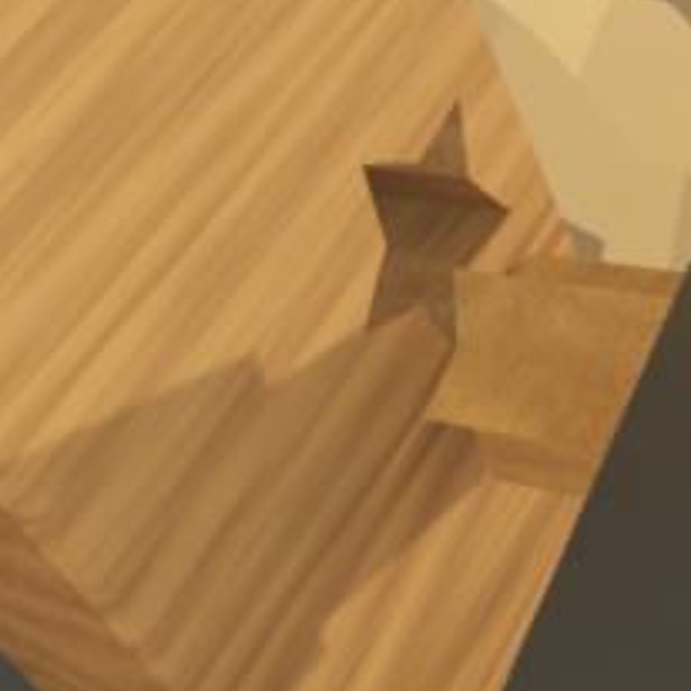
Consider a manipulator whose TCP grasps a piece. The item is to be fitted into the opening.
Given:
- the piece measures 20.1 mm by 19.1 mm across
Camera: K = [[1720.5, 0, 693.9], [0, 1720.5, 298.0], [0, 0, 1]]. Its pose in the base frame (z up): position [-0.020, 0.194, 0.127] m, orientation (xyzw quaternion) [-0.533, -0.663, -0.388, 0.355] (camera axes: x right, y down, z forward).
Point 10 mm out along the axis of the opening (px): (539, 247)

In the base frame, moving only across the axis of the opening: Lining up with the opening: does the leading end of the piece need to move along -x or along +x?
-x

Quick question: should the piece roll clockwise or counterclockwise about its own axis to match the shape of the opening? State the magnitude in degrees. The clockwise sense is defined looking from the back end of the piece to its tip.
22 degrees counterclockwise

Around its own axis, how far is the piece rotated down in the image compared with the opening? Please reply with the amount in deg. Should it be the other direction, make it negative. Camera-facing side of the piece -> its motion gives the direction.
-22

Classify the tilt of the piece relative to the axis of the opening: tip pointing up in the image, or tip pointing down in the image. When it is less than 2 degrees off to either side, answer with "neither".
neither

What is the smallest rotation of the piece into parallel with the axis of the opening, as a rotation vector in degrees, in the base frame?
[-1, 1, 0]
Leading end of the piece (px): (494, 359)

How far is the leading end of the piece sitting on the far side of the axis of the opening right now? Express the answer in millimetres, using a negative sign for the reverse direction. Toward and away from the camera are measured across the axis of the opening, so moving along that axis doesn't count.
11.4

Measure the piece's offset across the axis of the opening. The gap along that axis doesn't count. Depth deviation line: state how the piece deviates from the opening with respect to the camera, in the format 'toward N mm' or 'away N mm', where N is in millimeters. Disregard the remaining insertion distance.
away 11.4 mm
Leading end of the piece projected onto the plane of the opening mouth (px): (491, 358)
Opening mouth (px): (433, 231)
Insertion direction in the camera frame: [-0.88, -0.14, 0.45]
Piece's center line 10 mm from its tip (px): (594, 375)

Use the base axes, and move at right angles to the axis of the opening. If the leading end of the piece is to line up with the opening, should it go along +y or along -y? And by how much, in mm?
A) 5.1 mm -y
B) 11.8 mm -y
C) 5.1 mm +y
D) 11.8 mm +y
B
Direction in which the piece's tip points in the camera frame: [-0.88, -0.12, 0.46]
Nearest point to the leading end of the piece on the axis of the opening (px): (437, 232)

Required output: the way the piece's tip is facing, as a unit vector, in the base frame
[0.01, 0.02, -1.00]
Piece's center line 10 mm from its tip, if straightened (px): (595, 377)
